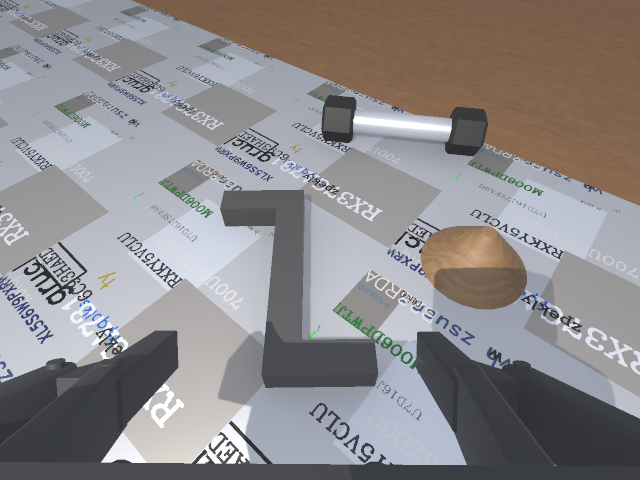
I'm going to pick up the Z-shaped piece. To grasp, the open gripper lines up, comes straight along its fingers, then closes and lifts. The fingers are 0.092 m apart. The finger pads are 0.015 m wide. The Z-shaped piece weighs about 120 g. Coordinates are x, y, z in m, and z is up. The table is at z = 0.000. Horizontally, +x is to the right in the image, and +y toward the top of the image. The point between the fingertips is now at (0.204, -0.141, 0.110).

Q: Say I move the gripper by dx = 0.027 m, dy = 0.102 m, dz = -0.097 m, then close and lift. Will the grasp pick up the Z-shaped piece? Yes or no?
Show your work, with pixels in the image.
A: Open fingertips: (284, 275) and (405, 275)
Their height above the table: 0.013 m
Way in: a finger hits the Z-shaped piece at (270, 290).
Answer: No

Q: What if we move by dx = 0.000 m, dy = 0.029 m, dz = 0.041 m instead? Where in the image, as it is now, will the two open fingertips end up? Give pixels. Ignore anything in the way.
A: (163, 223) and (425, 223)

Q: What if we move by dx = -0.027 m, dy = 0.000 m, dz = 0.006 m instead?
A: (100, 343) and (345, 344)
